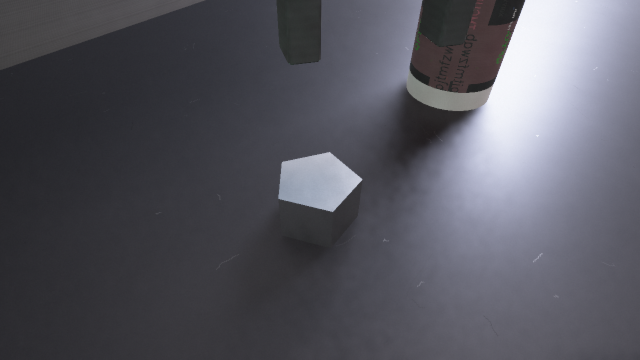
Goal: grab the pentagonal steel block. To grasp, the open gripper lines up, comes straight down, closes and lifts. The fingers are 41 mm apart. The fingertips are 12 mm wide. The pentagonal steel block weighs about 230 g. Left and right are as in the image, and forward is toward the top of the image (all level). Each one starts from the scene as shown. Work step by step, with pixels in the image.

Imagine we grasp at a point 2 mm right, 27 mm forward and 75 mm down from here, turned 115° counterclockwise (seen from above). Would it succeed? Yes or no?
Open fingertips: (330, 143) and (385, 181)
Their height above the table: 20 mm
Way in: clear.
Between the pads: nothing. They close 5 mm to the side of it.
Answer: No

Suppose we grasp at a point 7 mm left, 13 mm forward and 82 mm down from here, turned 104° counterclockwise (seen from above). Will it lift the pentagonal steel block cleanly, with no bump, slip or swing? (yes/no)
Open fingertips: (320, 166) and (362, 214)
Their height above the table: 13 mm
Way in: clear.
The fingers overlap it by 14 mm from their tips.
Width at the pads: 31 mm
Once gripped, the pads press on it about 20° from head-on.
Weight: about 230 g
Center of mass: (316, 198), 15 mm horizontally from the middle of where it's gripped
The pads can hold that.
Answer: yes

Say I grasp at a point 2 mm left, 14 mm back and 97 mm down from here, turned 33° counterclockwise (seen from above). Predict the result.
Open fingertips: (324, 277) and (374, 225)
Their height above the table: -3 mm
Way in: a finger hits the table at (333, 283).
Answer: A finger hits the table on the way in.
